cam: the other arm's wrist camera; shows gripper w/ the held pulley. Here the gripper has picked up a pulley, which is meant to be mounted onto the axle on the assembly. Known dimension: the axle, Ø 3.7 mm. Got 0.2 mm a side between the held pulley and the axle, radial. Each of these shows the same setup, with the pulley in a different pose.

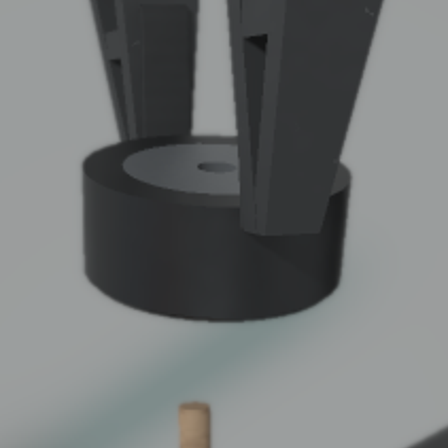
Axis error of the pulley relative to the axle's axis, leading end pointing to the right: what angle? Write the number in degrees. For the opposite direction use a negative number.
-3
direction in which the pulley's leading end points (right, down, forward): [-0.04, 0.86, 0.51]

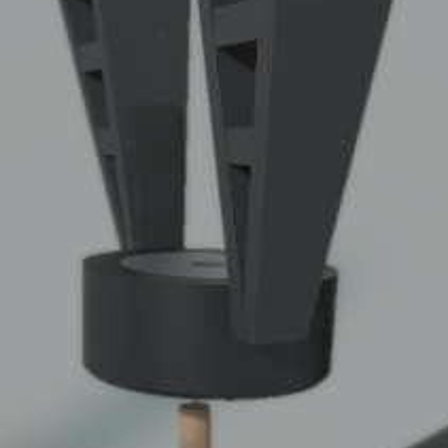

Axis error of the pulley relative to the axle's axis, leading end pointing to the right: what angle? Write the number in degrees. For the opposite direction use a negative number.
-3
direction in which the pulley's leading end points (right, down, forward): [-0.04, 0.95, 0.32]

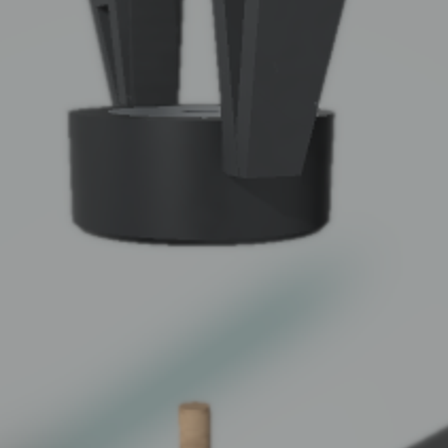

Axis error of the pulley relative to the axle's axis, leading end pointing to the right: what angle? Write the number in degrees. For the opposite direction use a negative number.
-1
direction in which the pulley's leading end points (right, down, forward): [0.00, 0.93, 0.37]

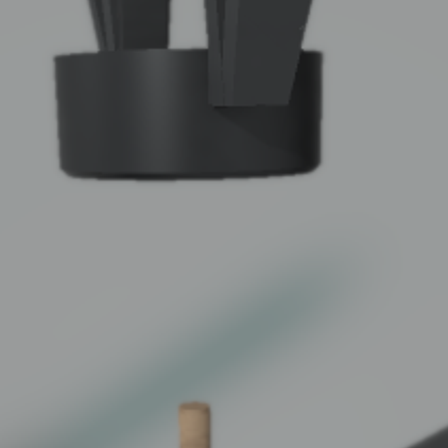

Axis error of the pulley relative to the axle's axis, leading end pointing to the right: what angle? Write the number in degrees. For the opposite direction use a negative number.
0
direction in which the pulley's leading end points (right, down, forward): [0.02, 0.95, 0.32]

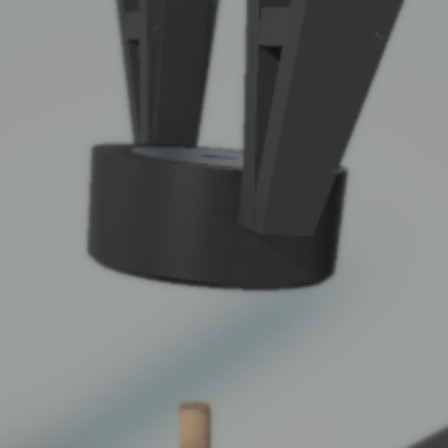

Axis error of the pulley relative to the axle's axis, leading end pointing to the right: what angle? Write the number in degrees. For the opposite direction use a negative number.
-6
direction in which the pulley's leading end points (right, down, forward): [-0.08, 0.93, 0.35]

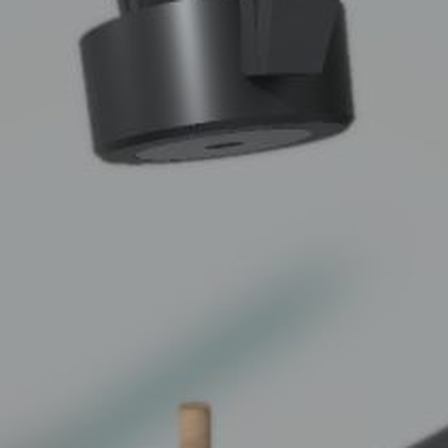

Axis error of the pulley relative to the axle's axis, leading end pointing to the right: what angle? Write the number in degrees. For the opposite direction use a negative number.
+6
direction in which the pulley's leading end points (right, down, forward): [0.12, 0.98, 0.18]

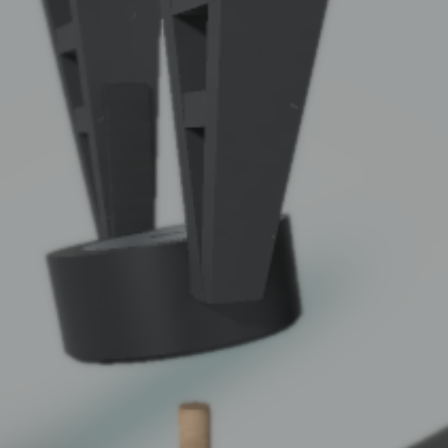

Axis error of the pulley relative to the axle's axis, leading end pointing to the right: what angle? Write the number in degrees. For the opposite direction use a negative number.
+8
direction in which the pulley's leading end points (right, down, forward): [0.16, 0.95, 0.28]

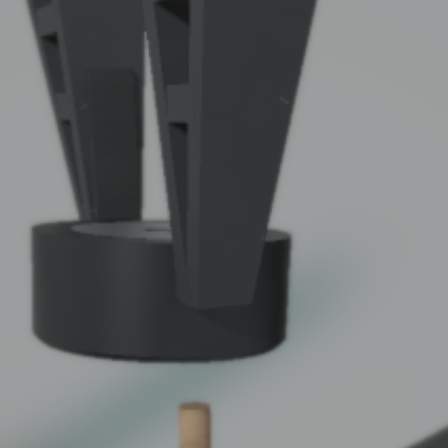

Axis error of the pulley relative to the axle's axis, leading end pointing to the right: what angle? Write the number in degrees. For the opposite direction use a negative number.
-3
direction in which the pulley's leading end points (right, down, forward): [-0.03, 0.95, 0.30]
